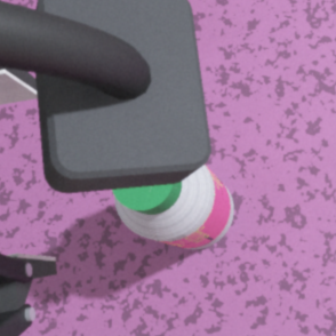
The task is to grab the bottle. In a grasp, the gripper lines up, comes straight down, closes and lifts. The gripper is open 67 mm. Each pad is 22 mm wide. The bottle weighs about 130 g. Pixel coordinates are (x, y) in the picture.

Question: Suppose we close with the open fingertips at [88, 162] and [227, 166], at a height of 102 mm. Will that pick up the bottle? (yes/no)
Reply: yes
